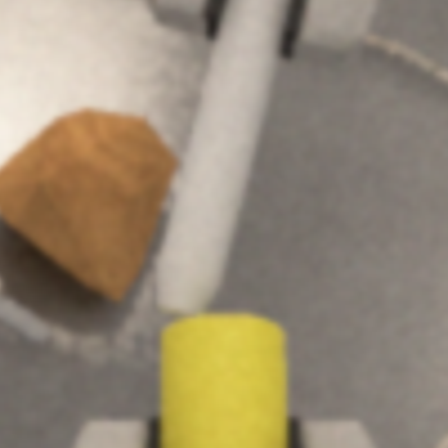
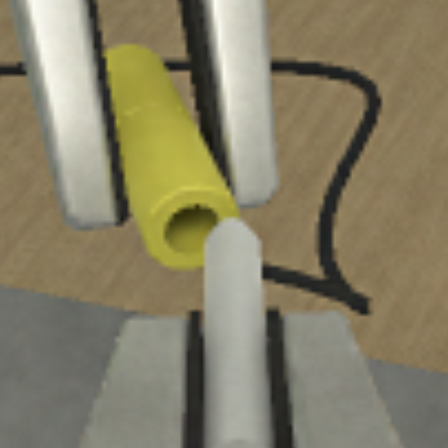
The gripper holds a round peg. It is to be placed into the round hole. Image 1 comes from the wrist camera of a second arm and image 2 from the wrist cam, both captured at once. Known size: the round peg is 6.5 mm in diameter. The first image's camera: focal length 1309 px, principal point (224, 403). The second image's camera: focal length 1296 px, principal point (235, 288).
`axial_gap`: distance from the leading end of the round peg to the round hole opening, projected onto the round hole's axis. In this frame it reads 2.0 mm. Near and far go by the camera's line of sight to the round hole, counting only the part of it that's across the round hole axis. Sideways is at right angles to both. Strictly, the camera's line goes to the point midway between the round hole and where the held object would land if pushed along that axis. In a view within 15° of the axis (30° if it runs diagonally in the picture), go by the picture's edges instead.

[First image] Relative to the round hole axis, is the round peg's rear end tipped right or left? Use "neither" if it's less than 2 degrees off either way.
right
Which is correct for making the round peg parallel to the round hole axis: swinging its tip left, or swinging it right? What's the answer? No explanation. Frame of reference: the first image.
right
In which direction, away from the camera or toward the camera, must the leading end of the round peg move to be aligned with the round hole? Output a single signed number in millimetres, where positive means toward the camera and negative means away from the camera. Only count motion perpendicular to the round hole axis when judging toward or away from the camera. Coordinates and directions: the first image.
+0.2
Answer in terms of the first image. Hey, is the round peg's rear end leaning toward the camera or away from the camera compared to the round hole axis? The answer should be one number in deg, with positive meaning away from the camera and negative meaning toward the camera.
-10
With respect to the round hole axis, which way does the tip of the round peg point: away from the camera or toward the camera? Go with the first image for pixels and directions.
away
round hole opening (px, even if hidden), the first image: (223, 332)
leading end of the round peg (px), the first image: (179, 313)
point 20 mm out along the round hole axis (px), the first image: (222, 145)
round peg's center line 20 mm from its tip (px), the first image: (228, 121)
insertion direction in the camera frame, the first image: [0.01, 0.97, -0.24]
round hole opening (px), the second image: (192, 230)
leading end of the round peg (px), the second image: (231, 234)
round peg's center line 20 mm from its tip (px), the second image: (234, 310)
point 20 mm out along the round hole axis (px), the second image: (237, 328)
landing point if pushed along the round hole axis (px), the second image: (227, 225)
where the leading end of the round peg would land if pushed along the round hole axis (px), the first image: (179, 332)
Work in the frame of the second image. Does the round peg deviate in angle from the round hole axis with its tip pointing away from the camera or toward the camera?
away
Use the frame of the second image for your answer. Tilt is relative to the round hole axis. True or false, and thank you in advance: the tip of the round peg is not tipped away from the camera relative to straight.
False
